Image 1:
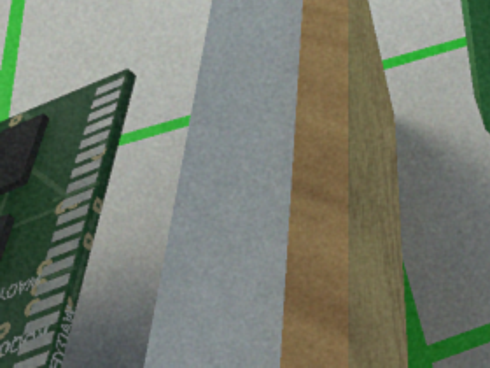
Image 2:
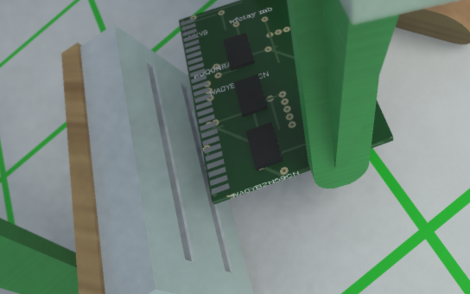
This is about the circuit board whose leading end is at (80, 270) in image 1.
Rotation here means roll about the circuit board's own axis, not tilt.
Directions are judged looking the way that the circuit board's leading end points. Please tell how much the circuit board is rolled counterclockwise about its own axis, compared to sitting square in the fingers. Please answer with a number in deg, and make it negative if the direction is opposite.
2
